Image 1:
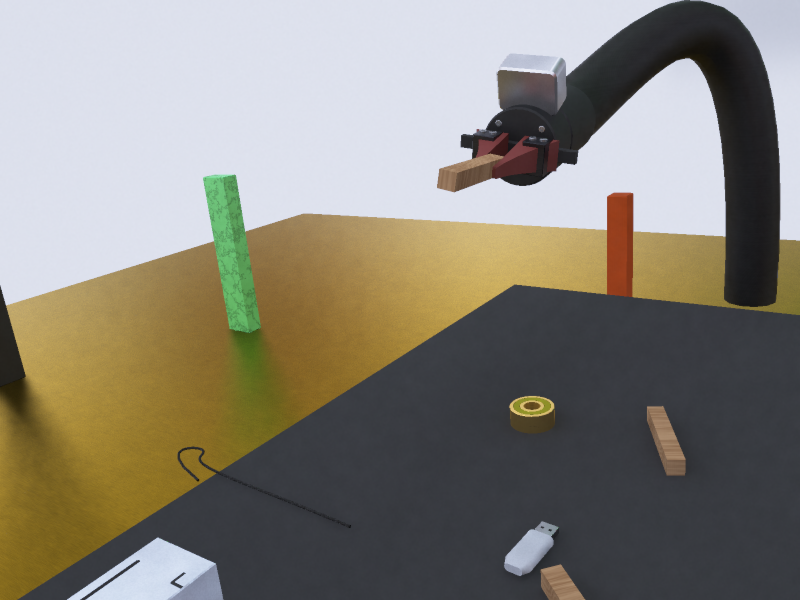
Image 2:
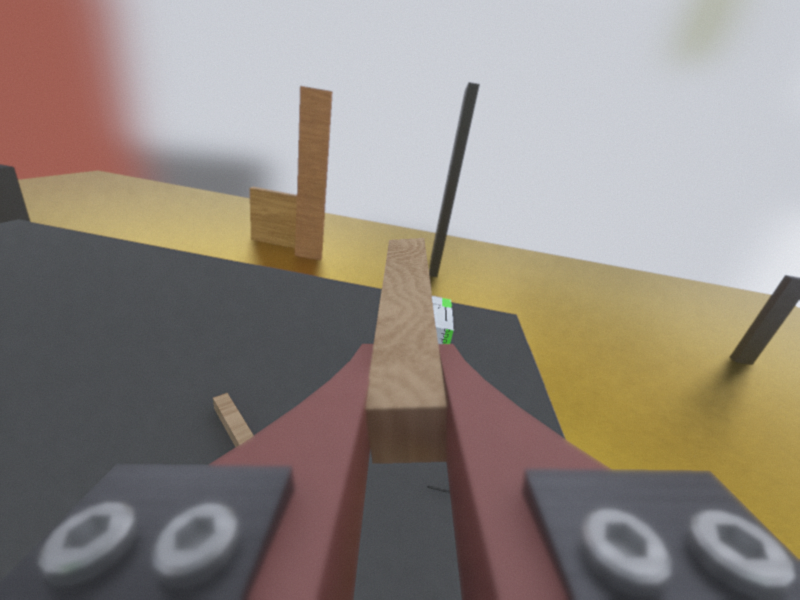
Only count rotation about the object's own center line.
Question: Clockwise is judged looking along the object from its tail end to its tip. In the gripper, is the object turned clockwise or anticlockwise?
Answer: anticlockwise
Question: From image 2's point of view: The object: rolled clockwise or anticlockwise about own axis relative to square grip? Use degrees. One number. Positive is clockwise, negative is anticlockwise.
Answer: -3
